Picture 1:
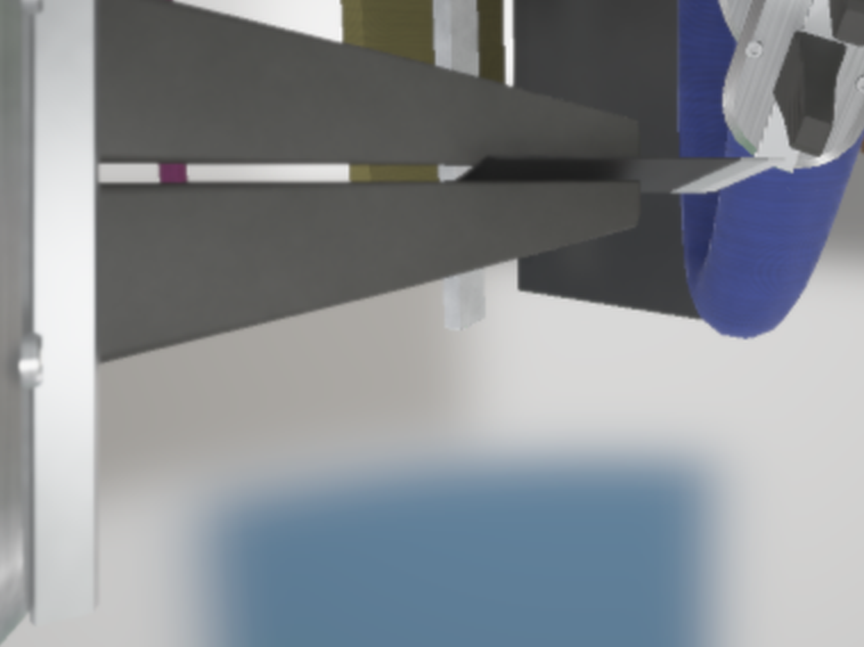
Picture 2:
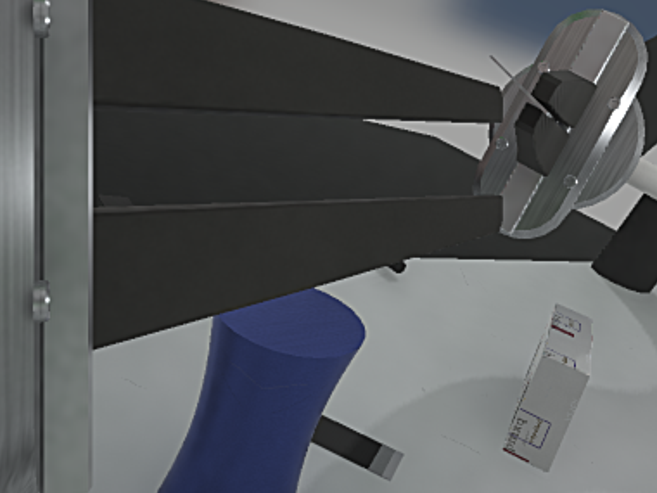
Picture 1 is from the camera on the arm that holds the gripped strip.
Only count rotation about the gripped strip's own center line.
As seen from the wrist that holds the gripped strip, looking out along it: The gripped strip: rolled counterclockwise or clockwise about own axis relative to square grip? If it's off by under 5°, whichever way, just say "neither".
Counterclockwise
